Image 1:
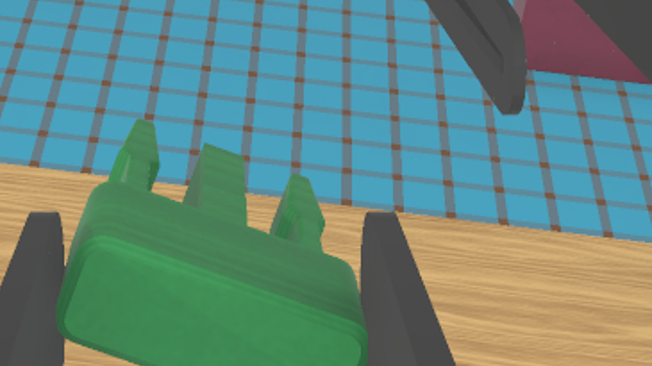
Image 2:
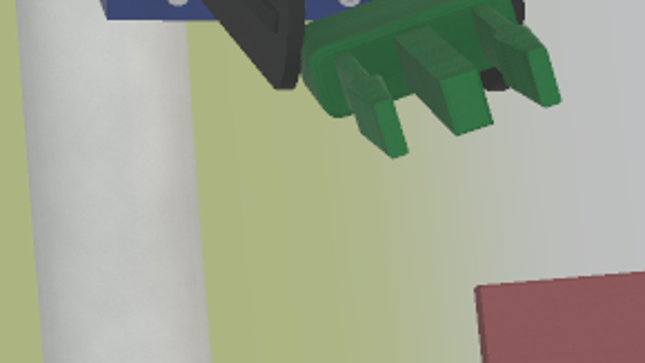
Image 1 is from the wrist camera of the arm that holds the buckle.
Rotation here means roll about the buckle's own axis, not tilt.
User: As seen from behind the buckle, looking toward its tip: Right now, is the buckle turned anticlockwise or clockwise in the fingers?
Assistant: clockwise
